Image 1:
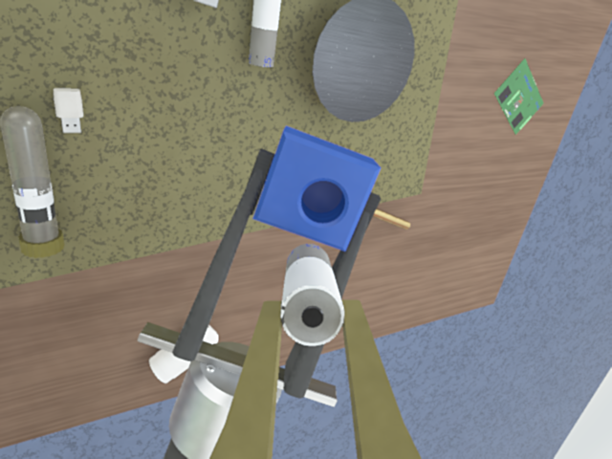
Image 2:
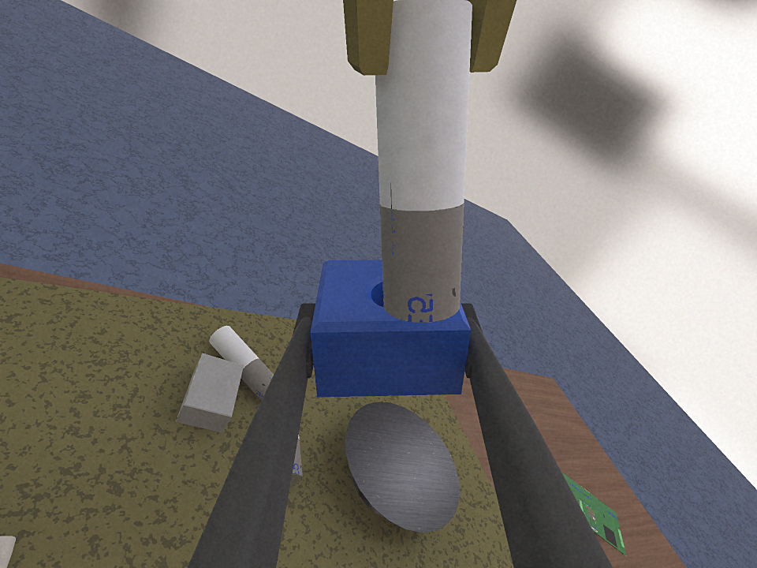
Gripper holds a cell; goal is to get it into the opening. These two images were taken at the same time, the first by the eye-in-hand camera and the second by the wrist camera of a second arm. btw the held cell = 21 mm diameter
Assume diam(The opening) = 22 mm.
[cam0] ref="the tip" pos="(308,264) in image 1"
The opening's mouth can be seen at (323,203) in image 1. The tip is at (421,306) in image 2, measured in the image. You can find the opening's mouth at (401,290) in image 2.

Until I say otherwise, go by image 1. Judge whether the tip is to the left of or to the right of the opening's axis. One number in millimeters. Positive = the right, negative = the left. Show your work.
Tip at (308,264), opening at (323,203)
Gap along the axis ≈ 12.4 mm
Pushed straight in, it lands at (308,255)
Its miss has a component of 17.8 px to the left
Scale that way ≈ 1.98 px/mm
Offset = 17.8 / 1.98 = 9.0 mm
So: -9.0
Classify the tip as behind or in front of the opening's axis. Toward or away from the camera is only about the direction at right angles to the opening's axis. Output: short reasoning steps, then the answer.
Image 1: tip at (308,264), opening at (323,203)
Image 2: tip at (421,306), opening at (401,290)
Let g be the gap along the axis, d the offset away from image 1's camera, and s the offset to the right in image 1
s ≈ -9.0 mm
In image 1 it looks 28.7 mm out along the axis: 0.26 g + 0.96 d + 0.08 s = 28.7
In image 2 it looks -4.2 mm out along the axis: 0.85 g - 0.46 d + 0.26 s = -4.2
Solving: g = 12.6 mm, d = 27.2 mm
So: behind
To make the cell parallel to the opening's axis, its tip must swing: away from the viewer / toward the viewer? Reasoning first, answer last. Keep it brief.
Tip at (308,264)
50 mm back along its center line: (310,297)
If it were straight, that would be at (308,316)
The difference has a component of 18.4 px toward the viewer
At about 2.38 px/mm, that's 18.4 / 2.38 = 7.7 mm
Its rear end leans asin(7.7 / 50) = 9° that way, so its tip points away from the viewer
So: toward
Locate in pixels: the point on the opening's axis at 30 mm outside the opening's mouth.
(325,221)
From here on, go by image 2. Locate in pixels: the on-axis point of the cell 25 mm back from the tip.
(421,217)
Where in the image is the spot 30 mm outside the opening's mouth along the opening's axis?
(404,209)
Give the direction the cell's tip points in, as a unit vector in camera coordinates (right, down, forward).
[0.04, 0.93, 0.38]
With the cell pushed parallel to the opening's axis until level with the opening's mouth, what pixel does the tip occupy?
(418,340)
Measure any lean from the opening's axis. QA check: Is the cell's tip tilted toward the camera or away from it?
The tip is tilted 8° toward the camera.
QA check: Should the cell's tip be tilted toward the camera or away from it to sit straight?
The tip should be tilted 8° away from the camera.
